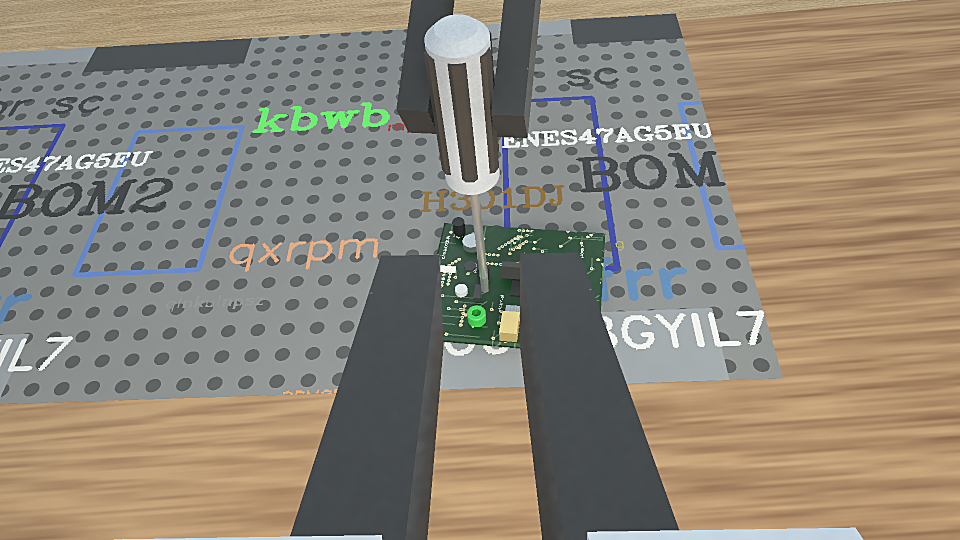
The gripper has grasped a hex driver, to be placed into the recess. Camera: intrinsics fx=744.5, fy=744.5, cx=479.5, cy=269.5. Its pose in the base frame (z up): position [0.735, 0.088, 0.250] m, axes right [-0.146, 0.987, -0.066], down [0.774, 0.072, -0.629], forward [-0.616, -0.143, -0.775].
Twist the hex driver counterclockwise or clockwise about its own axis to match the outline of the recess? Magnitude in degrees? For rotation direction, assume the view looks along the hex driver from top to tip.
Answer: Can't tell exactly from this view: probably between 11° clockwise and 24° counterclockwise. I'd look again from closer, or from another side.

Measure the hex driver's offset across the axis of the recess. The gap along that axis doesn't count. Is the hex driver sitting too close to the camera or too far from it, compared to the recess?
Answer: Too far

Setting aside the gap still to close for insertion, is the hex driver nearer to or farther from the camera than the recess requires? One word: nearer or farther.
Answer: farther

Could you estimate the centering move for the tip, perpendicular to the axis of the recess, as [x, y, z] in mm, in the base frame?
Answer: [11.5, -2.1, 0.0]

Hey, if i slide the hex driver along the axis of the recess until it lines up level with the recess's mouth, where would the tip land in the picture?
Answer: (485, 290)

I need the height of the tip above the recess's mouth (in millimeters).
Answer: 0 mm

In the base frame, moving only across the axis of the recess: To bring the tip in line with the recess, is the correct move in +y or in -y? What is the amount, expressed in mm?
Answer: -y, 2 mm

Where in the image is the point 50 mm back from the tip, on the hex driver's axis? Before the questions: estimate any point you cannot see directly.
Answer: (476, 209)

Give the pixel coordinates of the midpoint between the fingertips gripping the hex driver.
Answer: (463, 124)

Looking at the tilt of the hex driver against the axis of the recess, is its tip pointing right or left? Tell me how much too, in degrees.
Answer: 0°

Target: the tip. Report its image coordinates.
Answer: (485, 289)

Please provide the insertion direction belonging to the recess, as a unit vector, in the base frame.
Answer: [0.00, 0.00, -1.00]

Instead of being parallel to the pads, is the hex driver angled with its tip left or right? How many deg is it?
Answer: 0°

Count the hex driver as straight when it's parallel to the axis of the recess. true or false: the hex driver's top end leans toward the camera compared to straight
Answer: true

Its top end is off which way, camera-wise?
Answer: Toward the camera.

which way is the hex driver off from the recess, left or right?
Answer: right

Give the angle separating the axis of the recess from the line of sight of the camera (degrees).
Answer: 36°

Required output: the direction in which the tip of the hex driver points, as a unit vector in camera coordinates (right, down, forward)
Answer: [0.07, 0.59, 0.80]

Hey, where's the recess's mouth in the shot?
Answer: (476, 312)
